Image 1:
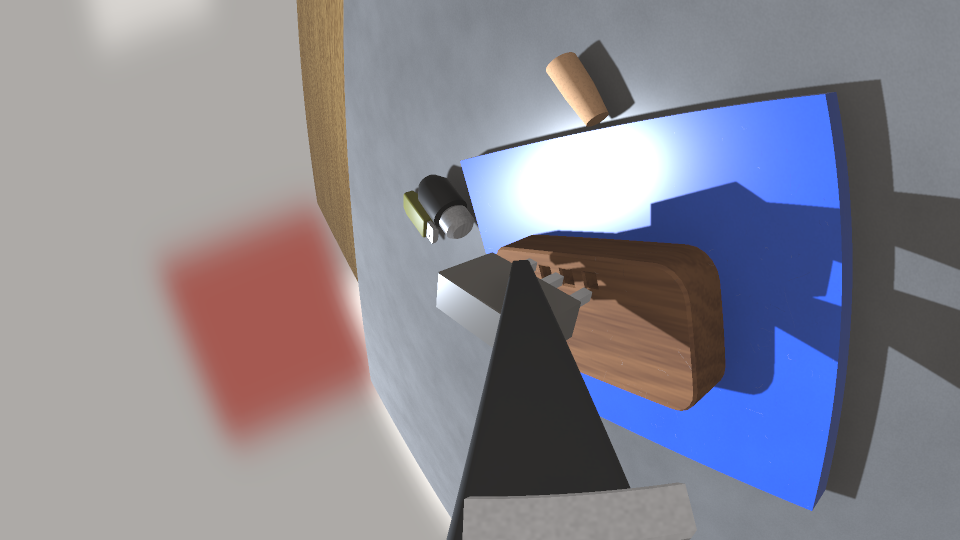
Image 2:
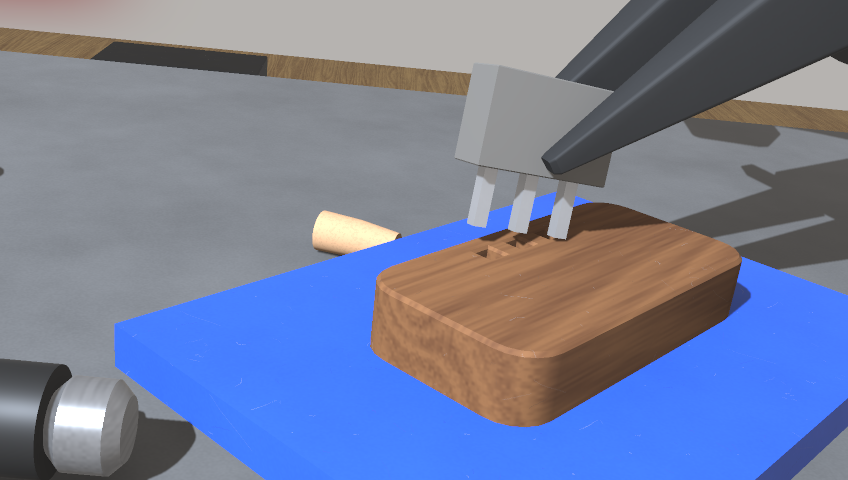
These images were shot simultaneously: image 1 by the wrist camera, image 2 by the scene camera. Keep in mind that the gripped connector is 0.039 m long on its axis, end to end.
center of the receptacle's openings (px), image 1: (566, 277)
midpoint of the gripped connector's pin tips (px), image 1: (558, 278)
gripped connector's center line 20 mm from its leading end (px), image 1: (521, 297)
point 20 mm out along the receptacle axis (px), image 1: (521, 299)
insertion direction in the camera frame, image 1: [0.83, -0.35, 0.43]
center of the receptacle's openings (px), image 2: (519, 242)
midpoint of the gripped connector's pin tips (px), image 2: (517, 231)
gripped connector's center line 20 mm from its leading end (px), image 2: (533, 154)
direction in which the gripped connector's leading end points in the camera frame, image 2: [-0.20, 0.97, 0.14]
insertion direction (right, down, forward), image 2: [-0.11, 0.92, 0.37]
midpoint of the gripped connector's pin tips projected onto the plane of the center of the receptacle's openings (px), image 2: (515, 242)
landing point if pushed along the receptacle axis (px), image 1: (565, 275)
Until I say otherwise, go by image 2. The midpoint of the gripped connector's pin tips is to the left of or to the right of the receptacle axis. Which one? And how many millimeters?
1.0 mm left
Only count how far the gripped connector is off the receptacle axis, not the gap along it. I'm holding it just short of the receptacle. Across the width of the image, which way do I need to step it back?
To the right.
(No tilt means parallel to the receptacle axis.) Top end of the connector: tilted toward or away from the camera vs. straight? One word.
away
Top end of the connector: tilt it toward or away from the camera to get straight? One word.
toward
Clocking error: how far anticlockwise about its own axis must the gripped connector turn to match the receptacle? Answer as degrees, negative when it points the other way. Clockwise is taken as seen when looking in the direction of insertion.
25
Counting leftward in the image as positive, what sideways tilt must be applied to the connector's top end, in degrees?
3°
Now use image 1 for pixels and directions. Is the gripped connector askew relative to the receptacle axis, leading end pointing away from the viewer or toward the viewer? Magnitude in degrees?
15° away
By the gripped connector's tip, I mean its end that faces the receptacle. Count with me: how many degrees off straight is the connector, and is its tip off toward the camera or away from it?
15 degrees, away from the camera.
